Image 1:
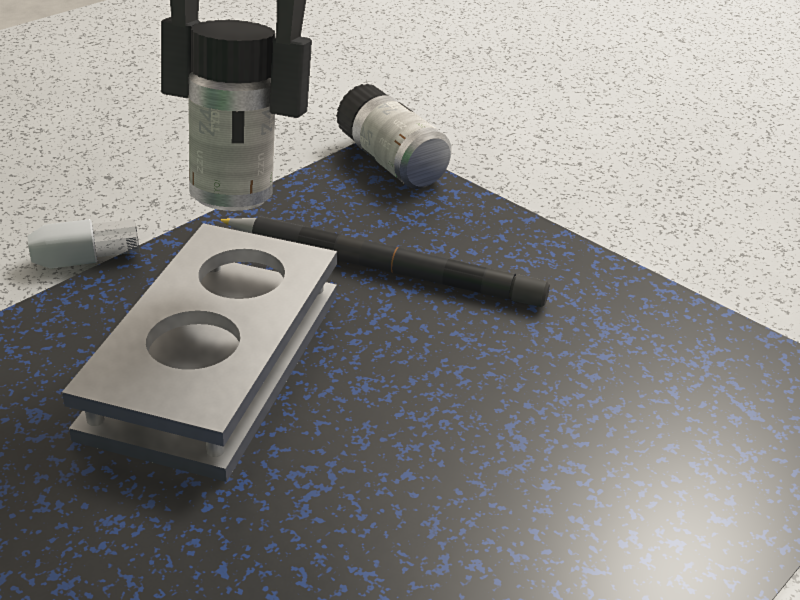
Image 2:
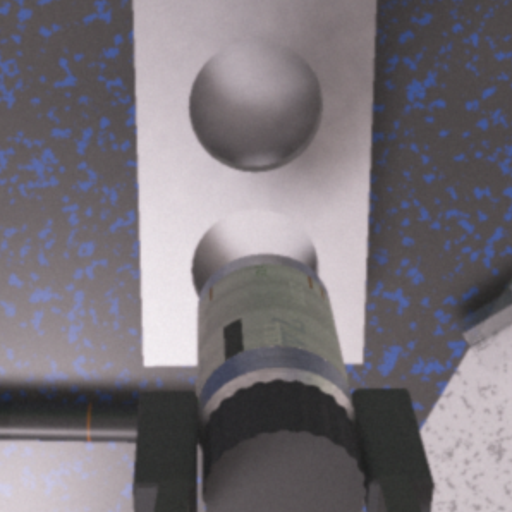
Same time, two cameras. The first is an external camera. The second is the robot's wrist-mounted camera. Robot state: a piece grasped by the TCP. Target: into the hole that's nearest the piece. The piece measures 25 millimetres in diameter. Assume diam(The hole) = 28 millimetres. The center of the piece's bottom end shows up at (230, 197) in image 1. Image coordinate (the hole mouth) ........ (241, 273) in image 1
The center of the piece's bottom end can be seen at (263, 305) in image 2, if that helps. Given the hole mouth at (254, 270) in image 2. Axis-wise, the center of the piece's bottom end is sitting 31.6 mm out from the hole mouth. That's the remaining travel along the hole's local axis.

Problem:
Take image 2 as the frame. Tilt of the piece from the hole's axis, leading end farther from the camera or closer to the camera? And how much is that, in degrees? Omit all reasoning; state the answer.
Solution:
Closer, 10°
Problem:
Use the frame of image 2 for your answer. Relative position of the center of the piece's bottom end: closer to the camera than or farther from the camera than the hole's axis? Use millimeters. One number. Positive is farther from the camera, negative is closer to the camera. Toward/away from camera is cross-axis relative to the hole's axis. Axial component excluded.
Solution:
-5
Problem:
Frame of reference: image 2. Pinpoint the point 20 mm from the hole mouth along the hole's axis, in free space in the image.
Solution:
(259, 305)
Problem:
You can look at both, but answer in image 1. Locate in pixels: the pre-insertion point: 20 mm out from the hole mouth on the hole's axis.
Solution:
(238, 221)
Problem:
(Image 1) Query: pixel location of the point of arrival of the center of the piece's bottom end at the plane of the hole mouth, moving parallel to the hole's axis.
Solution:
(236, 280)
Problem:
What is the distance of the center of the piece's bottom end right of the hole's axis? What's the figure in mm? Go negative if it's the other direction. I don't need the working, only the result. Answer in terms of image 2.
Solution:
1
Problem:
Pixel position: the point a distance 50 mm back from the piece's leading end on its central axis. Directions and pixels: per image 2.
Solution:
(283, 489)
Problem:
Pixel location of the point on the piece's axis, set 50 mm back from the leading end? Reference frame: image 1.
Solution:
(233, 34)
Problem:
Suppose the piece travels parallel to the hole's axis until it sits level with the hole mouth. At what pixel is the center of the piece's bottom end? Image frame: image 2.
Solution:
(255, 250)
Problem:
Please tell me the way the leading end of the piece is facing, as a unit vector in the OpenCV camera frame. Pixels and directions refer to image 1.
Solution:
[-0.08, 0.89, 0.46]
